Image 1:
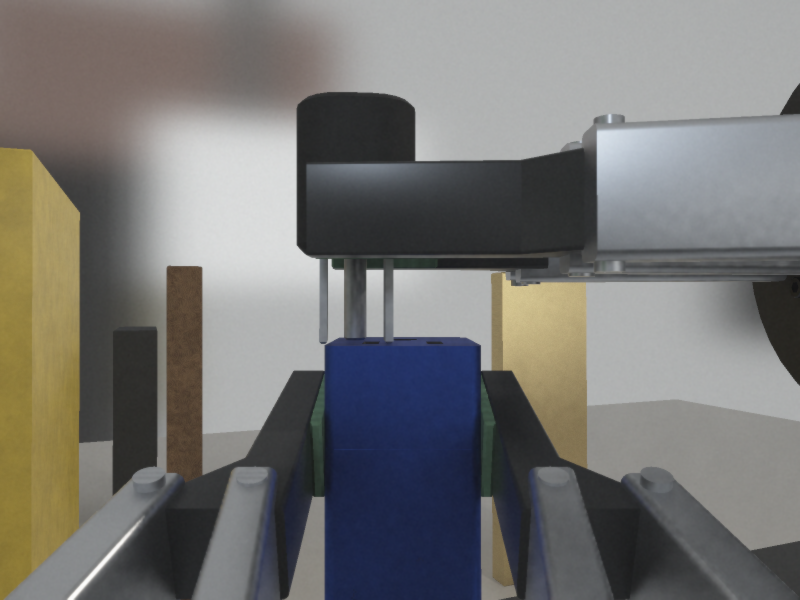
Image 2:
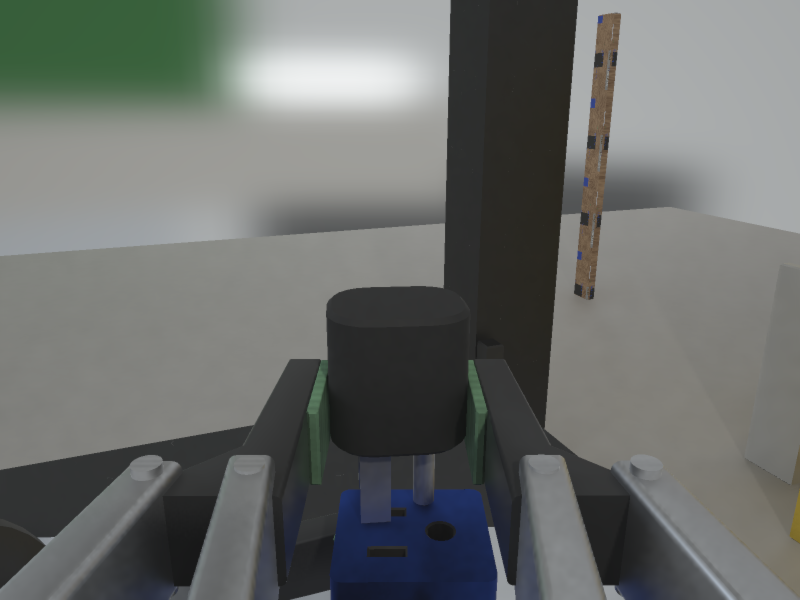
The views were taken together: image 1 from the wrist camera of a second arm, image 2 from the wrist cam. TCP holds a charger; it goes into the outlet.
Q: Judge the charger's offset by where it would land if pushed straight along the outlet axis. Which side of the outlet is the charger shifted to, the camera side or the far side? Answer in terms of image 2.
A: The far side, 10 mm.

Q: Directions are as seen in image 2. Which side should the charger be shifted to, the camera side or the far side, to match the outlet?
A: The camera side, 10 mm.

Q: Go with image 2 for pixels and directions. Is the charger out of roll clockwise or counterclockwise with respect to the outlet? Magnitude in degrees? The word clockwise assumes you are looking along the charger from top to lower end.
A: 5° counterclockwise

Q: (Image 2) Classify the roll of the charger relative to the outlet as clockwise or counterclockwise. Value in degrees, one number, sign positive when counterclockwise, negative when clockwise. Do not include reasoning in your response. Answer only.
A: 5

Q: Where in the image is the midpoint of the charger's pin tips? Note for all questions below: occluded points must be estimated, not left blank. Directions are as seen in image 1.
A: [355, 341]

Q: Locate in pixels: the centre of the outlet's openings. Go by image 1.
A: [402, 341]

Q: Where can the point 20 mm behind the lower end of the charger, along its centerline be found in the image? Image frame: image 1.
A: [355, 243]

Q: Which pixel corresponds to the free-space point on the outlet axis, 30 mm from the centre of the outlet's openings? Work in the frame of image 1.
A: [402, 198]

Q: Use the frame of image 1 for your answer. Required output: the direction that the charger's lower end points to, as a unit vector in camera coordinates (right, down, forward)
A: [0.00, 1.00, -0.01]

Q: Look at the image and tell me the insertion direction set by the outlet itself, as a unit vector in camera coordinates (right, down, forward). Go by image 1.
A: [0.00, 1.00, -0.01]

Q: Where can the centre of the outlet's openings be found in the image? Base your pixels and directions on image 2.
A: [412, 530]

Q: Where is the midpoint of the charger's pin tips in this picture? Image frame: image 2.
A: [397, 502]

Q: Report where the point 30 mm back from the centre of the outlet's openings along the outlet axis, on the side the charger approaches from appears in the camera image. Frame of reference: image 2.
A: [413, 400]

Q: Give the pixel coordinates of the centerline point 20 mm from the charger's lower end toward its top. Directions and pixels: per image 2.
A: [397, 421]

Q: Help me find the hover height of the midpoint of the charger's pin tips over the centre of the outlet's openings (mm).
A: 0

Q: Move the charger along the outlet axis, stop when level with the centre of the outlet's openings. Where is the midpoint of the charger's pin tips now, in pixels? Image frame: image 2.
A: [397, 502]

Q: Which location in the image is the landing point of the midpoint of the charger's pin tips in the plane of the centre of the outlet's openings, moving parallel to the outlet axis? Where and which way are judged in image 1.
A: [355, 341]
